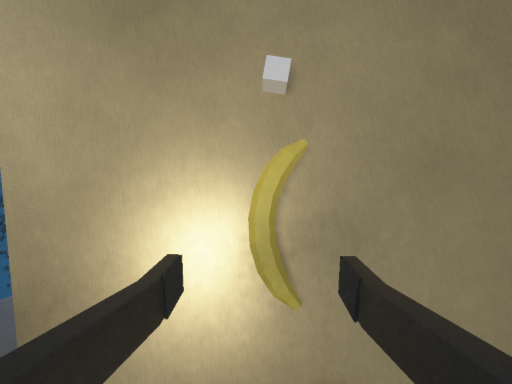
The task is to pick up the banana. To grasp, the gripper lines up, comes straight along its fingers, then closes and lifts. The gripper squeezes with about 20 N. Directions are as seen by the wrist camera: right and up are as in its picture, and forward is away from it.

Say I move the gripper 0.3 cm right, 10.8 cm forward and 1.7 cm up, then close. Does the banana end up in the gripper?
Yes

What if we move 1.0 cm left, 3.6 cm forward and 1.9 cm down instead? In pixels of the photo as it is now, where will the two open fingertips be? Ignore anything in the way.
(184, 284) and (306, 286)

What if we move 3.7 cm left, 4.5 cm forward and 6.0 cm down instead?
(149, 336) and (265, 338)

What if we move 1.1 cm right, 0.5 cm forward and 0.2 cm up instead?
(205, 265) and (355, 267)
